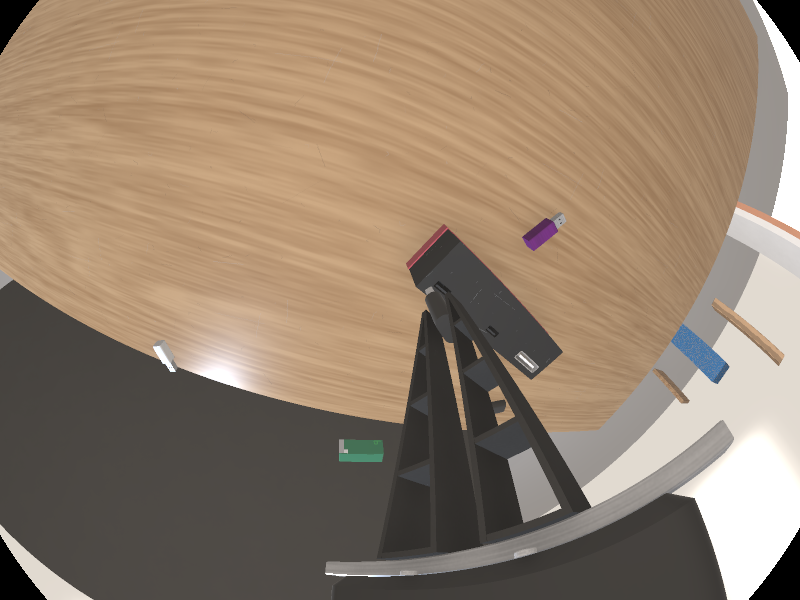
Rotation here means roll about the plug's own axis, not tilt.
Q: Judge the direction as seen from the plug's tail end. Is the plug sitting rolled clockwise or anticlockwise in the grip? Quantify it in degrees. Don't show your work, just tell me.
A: 14° clockwise
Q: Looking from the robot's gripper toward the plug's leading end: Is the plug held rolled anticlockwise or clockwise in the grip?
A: clockwise
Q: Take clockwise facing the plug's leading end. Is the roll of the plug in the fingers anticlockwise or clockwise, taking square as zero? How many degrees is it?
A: 14° anticlockwise
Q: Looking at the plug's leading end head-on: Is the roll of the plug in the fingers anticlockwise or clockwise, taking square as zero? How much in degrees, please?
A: 14° anticlockwise
